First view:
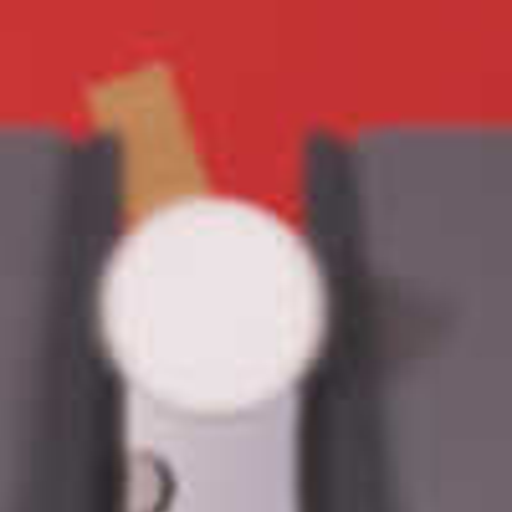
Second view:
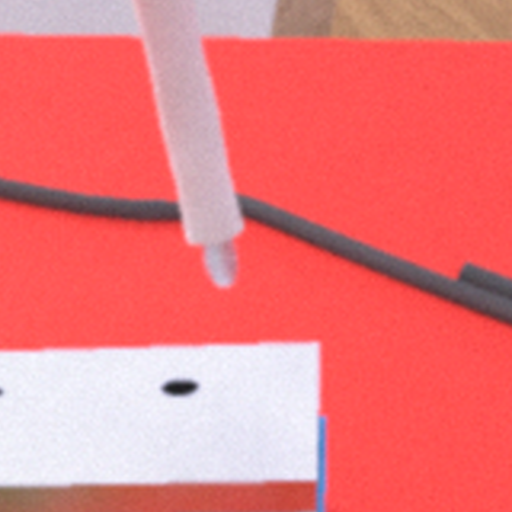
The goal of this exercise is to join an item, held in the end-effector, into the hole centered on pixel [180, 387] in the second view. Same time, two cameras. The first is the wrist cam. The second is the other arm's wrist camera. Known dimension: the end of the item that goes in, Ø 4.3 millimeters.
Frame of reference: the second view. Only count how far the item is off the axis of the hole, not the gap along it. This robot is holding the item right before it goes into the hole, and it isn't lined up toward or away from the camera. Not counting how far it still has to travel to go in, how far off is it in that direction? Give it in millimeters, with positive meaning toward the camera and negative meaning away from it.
-7.7 mm
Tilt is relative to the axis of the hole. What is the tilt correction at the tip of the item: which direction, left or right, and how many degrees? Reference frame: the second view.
Left, 10°
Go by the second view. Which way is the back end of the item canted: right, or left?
It's canted left.
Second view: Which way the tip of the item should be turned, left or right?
It should be turned to the left.
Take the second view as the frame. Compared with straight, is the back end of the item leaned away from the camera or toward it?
Away from the camera
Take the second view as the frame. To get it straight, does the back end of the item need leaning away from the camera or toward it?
Toward the camera
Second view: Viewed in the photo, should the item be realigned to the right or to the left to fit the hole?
Left
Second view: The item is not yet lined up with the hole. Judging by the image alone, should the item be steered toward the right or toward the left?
Toward the left
